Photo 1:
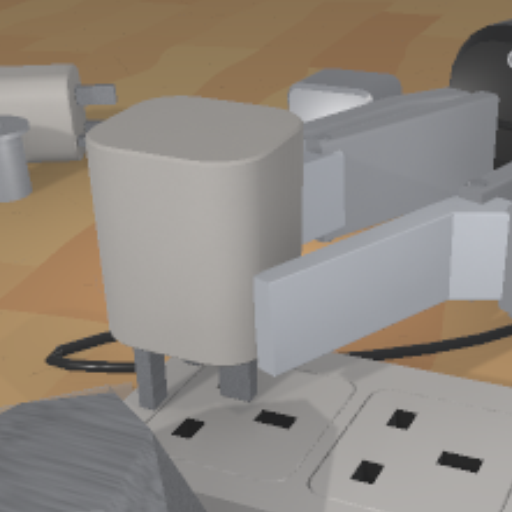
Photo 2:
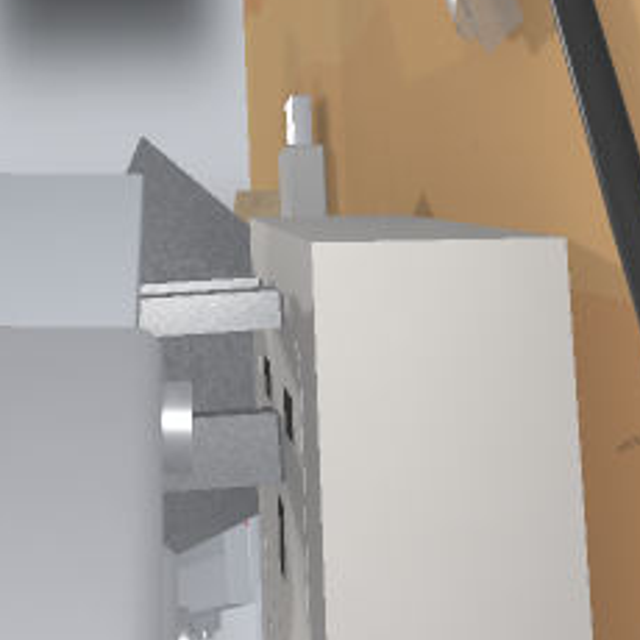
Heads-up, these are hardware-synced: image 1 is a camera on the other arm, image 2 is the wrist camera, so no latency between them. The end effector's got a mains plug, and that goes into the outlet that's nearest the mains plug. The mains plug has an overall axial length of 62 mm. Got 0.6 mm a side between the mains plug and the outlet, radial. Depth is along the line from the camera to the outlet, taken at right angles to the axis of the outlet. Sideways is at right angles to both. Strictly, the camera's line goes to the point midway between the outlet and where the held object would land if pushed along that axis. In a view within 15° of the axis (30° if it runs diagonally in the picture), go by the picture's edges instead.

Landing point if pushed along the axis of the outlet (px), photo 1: (211, 391)
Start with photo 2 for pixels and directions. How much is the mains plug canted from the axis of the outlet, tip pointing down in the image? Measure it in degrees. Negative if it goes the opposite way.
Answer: -2
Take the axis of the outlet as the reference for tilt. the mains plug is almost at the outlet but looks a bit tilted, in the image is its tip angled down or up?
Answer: its tip is angled up.
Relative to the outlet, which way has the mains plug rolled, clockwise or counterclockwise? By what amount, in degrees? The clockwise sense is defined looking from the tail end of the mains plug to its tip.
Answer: Counterclockwise, 2°
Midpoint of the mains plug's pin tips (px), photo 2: (276, 378)
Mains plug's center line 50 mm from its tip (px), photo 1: (199, 184)
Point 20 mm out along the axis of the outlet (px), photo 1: (241, 336)
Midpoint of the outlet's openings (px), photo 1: (246, 412)
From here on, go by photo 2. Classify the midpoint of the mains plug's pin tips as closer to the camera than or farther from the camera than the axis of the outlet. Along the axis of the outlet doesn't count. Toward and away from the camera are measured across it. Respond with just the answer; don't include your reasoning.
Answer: Closer
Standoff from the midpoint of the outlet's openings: 1 mm
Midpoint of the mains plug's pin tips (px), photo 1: (210, 389)
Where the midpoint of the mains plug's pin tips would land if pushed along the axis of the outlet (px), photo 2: (281, 378)
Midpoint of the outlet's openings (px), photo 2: (279, 474)
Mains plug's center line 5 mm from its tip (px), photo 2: (234, 381)
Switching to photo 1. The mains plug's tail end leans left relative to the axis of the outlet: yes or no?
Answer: No
